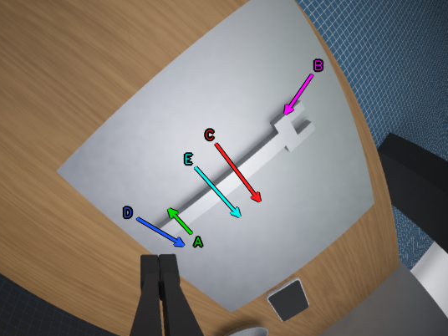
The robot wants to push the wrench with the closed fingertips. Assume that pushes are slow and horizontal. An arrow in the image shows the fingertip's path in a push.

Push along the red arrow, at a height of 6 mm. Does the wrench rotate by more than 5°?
Yes
